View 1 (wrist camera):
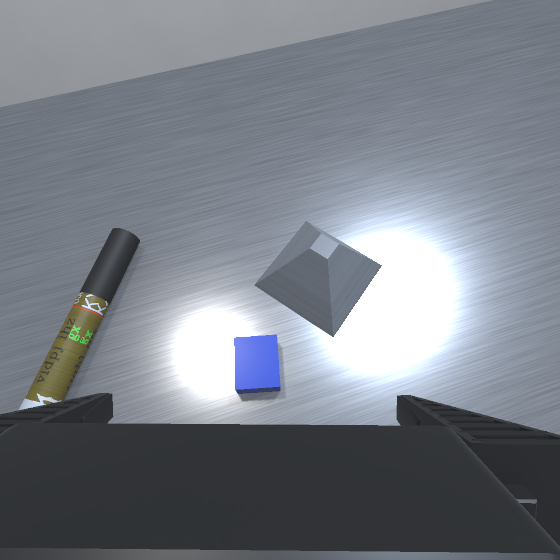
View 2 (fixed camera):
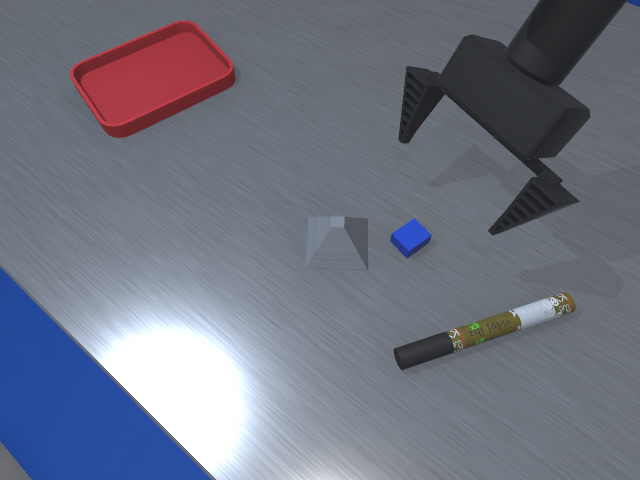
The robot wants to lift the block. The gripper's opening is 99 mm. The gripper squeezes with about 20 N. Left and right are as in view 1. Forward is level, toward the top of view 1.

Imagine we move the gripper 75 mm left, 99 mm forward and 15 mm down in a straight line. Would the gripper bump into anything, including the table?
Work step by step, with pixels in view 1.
Path of the gripper's tip: (254, 406) to (107, 199)
Height above the table: 57 mm to 42 mm
Nothing is in the way.
Answer: No.
